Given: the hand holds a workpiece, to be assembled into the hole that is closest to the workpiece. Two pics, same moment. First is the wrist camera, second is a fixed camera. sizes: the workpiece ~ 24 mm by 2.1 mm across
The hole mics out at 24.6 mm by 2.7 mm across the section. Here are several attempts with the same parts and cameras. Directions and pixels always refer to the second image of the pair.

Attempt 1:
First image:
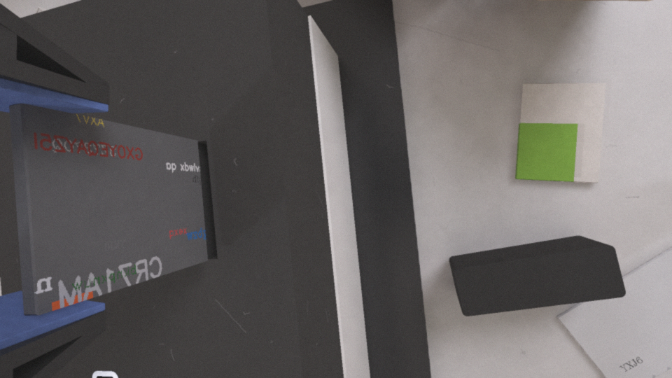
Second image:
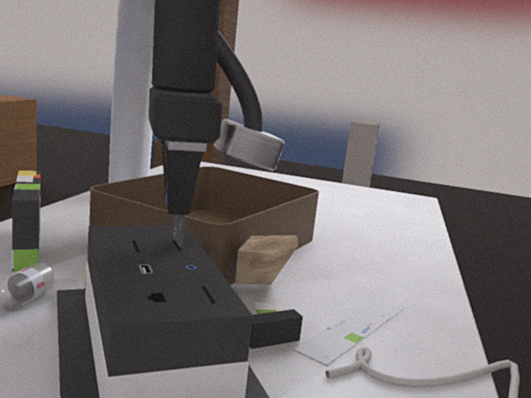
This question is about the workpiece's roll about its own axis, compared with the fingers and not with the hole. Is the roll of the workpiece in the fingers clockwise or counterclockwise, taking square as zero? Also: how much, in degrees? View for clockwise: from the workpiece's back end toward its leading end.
counterclockwise, 7.5°
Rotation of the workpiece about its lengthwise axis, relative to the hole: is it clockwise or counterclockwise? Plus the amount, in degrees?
0.0°
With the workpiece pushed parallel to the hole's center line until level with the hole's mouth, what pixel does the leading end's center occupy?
[177, 245]
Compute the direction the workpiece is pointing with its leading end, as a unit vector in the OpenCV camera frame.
[-0.10, 0.97, 0.23]

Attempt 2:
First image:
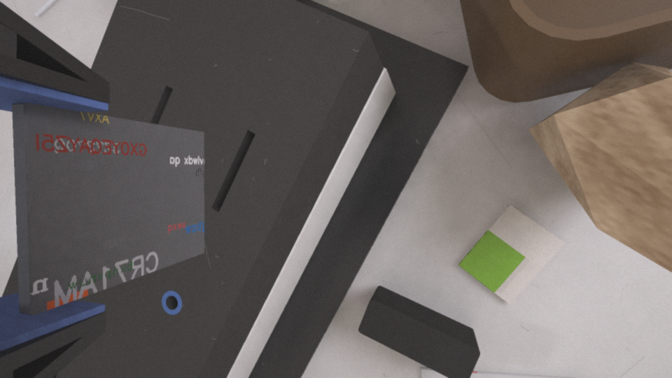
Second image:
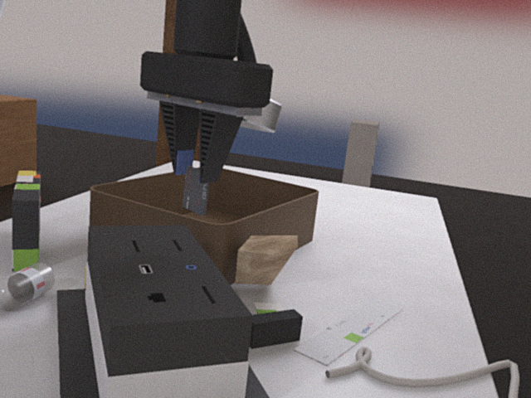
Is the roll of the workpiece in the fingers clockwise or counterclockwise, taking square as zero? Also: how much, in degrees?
0.0°
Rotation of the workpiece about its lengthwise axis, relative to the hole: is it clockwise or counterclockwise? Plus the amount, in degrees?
counterclockwise, 26.4°
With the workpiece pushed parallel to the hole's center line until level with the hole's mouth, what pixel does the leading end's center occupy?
[190, 245]
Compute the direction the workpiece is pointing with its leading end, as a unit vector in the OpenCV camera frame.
[-0.14, 0.95, 0.26]
